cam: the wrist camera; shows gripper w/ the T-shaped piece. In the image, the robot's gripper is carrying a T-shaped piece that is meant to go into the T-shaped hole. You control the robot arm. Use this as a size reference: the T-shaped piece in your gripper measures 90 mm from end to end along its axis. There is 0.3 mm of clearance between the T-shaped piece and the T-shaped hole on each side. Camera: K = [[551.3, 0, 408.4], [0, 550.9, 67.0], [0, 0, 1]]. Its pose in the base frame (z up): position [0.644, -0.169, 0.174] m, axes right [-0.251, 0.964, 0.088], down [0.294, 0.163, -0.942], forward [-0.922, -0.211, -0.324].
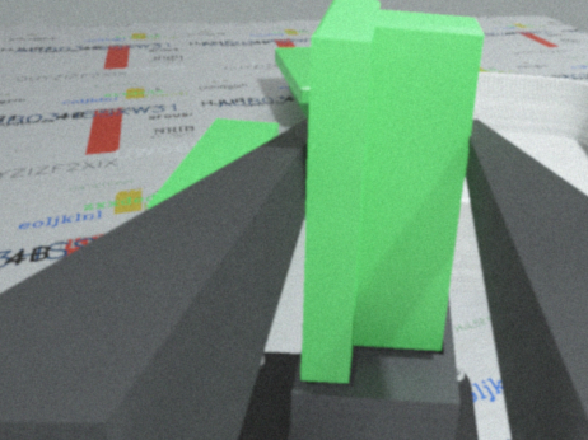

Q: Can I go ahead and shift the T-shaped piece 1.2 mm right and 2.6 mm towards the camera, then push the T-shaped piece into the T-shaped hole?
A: Not yet. That move goes the wrong way. Shift the T-shaped piece 1.2 mm right and 2.6 mm away from the camera. Then push it straight in.
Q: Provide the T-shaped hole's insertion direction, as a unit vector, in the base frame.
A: [0.00, 0.00, -1.00]
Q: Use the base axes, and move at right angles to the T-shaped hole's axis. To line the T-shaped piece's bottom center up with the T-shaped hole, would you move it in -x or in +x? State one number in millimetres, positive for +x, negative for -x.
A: -2.8
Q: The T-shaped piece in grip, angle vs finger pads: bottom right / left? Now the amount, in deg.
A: 4.8 degrees left
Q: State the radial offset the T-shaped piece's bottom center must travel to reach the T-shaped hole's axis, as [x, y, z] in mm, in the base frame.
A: [-2.8, 0.5, 0.0]
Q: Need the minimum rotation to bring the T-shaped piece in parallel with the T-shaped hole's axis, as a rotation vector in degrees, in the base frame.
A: [0, 0, 0]
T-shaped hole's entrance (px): [380, 332]
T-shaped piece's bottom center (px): [376, 332]
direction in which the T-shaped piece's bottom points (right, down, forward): [-0.09, 0.94, 0.32]
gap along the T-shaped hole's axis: 2.7 mm
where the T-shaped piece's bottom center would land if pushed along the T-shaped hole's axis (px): [375, 339]
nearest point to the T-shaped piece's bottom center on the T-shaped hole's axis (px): [380, 325]
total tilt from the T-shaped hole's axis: 0.1 degrees
